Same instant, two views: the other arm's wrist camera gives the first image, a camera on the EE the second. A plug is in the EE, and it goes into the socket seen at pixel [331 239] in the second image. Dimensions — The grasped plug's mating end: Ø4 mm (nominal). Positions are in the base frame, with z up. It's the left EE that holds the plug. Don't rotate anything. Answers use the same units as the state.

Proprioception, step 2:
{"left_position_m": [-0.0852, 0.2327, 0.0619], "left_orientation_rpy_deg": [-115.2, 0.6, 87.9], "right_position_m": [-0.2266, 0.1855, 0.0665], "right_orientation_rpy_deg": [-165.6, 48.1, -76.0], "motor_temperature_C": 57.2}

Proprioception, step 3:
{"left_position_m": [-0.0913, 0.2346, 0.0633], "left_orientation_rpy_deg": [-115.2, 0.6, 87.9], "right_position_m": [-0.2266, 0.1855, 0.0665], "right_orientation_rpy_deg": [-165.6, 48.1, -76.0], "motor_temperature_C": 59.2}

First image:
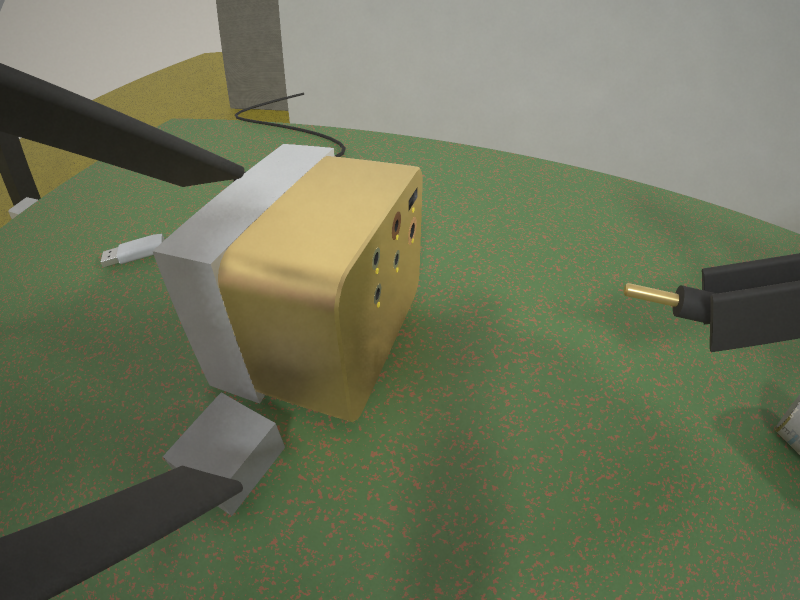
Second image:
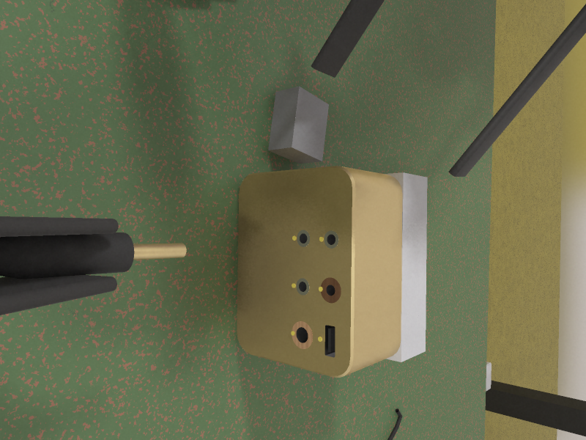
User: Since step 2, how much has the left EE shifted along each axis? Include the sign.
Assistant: [-0.0061, 0.0019, 0.0014]

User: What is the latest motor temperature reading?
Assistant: 59.2 C

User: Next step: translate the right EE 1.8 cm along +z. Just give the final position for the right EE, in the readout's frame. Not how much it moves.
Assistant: [-0.2266, 0.1855, 0.0845]
